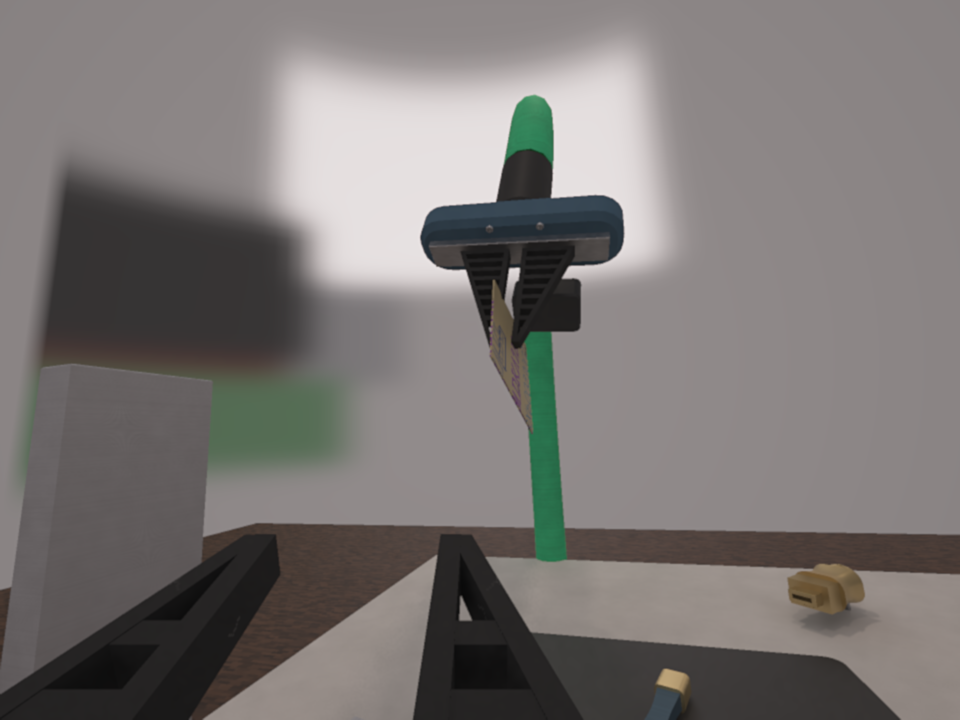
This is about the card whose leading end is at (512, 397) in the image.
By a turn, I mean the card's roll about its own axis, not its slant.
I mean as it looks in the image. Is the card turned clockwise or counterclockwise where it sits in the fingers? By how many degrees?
18° counterclockwise
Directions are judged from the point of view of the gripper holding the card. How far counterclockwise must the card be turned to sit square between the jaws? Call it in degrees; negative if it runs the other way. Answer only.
+18
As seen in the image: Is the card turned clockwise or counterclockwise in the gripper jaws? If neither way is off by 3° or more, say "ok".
Counterclockwise
